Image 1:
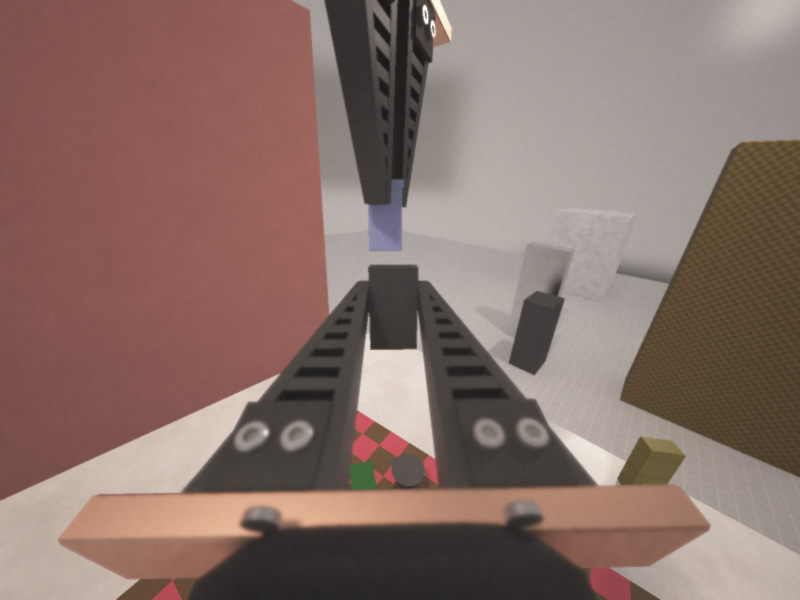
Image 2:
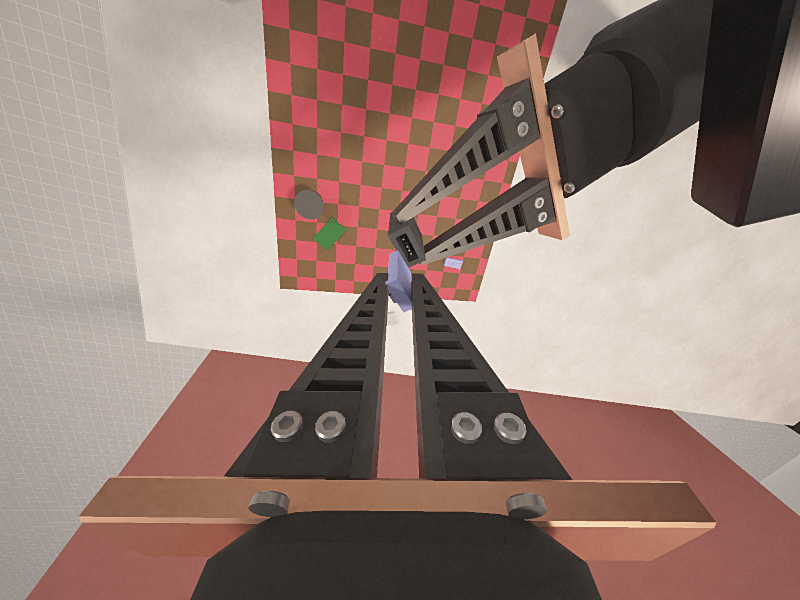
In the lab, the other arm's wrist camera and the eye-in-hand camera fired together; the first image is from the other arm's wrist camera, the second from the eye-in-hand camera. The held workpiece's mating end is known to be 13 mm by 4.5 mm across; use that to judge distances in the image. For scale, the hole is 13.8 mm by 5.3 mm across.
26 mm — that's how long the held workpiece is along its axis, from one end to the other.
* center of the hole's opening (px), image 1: x=393, y=265
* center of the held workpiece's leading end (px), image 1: x=385, y=250
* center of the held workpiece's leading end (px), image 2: x=400, y=263
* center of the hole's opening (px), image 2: x=407, y=248
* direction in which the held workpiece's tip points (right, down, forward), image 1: [0.00, 0.97, 0.24]
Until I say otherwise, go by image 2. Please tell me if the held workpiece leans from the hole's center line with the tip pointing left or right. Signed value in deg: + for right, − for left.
0
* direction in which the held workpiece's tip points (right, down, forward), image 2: [0.00, -0.58, 0.82]
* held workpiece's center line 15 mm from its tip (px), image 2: x=400, y=281
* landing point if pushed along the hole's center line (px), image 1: x=385, y=264
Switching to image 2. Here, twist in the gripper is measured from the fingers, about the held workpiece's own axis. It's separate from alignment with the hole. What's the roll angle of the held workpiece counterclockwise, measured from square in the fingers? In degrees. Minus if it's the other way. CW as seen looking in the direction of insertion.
29
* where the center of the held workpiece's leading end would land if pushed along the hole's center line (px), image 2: x=400, y=258
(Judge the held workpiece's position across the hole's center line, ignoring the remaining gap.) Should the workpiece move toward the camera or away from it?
toward
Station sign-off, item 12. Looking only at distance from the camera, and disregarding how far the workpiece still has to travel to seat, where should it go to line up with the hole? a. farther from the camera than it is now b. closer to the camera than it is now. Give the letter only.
b
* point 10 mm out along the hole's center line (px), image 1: x=393, y=239
